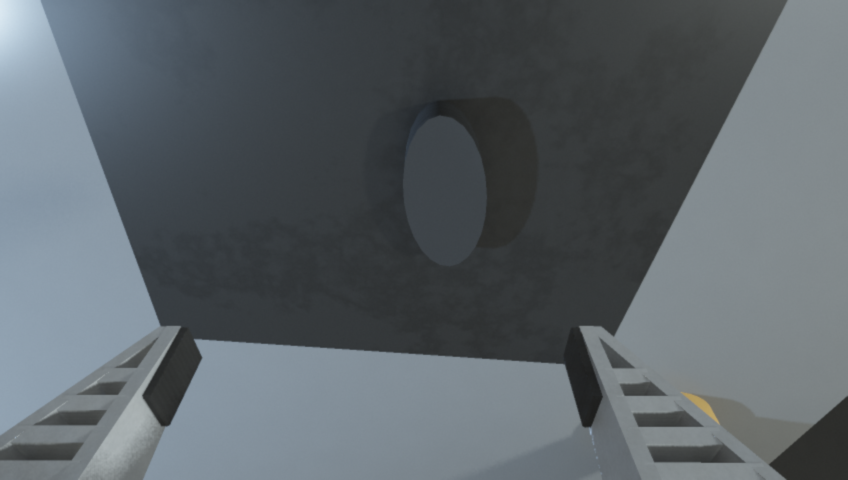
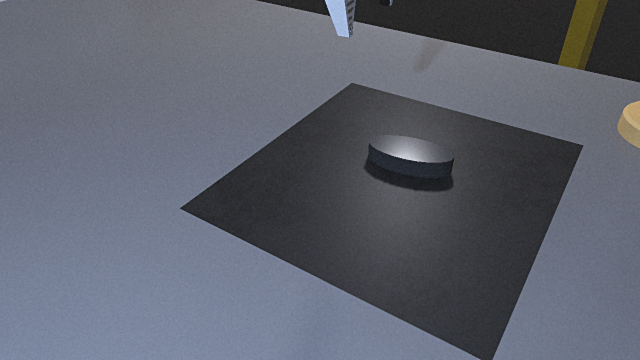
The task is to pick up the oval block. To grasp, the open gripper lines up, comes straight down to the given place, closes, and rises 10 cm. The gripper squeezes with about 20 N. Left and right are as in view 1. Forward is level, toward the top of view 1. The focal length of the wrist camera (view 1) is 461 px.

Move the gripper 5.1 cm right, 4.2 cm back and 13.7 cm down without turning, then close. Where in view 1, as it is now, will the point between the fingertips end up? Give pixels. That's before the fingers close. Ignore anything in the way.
(512, 181)

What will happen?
A finger hits the oval block on the way in.

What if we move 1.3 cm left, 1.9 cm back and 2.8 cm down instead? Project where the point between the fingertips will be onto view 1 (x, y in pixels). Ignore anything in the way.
(347, 307)

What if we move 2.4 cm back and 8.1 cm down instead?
(402, 216)
